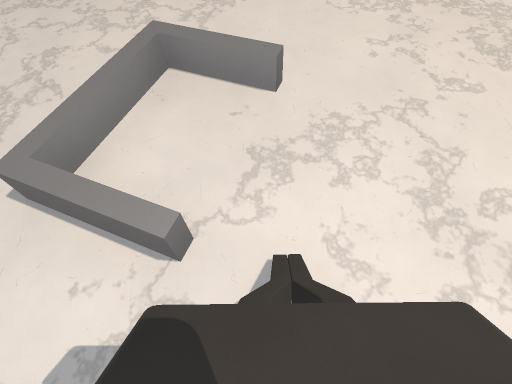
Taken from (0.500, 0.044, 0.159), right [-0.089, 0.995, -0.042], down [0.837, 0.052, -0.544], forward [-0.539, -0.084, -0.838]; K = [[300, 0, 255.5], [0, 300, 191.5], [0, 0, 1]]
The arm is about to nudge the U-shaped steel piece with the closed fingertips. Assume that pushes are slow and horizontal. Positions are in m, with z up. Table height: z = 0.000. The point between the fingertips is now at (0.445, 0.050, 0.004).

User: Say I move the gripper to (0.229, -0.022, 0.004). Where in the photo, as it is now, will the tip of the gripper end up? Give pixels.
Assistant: (218, 36)

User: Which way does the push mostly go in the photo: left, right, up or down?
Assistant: up

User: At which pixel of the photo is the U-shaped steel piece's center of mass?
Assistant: (141, 110)

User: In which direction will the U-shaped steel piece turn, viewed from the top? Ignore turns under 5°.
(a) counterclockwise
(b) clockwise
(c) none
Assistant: a
